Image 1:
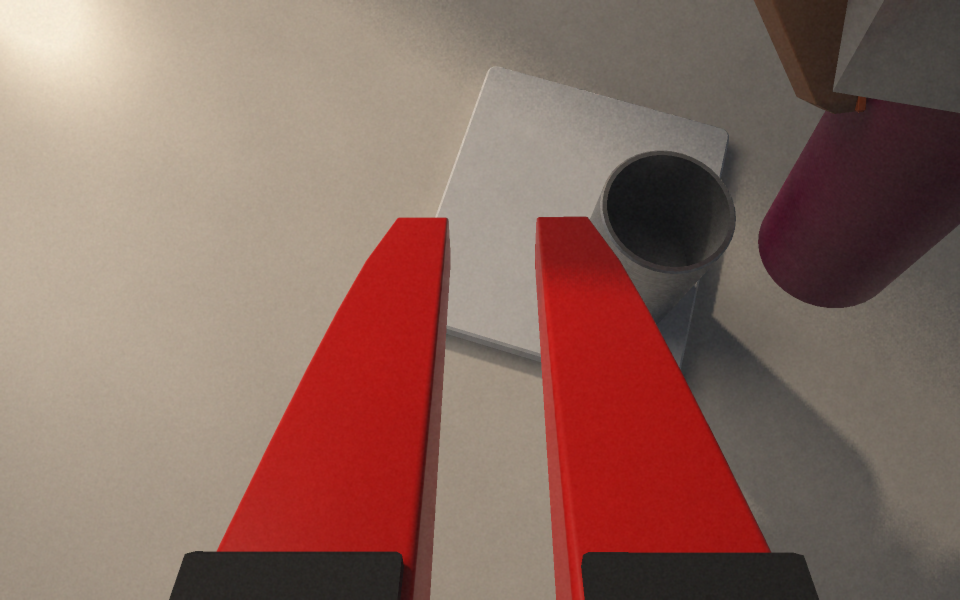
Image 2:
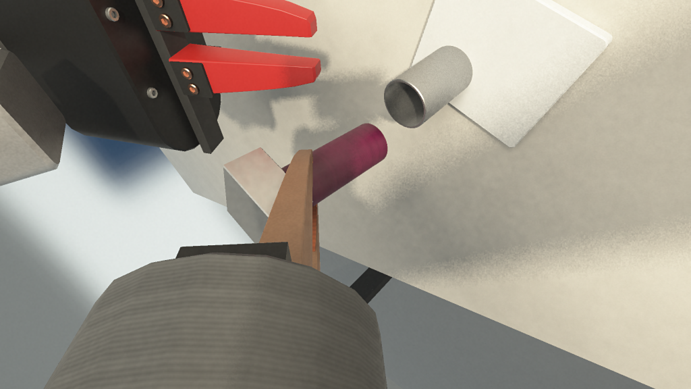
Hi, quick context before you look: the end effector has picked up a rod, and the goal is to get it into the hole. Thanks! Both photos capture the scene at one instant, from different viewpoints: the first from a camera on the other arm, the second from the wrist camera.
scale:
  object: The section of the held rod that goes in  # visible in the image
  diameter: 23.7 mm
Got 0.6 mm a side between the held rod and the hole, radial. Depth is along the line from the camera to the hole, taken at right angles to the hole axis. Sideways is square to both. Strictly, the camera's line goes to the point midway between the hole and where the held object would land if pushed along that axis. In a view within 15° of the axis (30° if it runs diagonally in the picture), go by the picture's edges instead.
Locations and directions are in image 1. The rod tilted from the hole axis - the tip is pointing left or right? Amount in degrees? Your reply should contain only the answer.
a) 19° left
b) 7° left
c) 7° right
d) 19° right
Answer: c
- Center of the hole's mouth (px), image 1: (668, 209)
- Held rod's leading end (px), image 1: (826, 246)
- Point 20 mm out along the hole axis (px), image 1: (701, 157)
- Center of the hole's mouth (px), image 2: (403, 105)
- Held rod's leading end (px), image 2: (371, 142)
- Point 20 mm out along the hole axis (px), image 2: (378, 123)
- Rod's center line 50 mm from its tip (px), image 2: (305, 182)
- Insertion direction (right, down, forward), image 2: [0.70, -0.58, 0.42]
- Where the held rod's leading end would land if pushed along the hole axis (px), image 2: (384, 132)
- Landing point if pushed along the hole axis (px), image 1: (796, 270)
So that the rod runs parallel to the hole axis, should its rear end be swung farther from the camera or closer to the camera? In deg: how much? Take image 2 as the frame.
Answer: Farther, 7°
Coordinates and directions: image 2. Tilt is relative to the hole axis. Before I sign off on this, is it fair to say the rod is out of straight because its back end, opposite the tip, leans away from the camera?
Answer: No
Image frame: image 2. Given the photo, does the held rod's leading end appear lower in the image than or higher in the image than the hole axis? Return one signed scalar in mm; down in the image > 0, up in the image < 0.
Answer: 5.7
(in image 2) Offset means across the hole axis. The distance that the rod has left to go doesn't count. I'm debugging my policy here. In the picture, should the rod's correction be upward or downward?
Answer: Upward
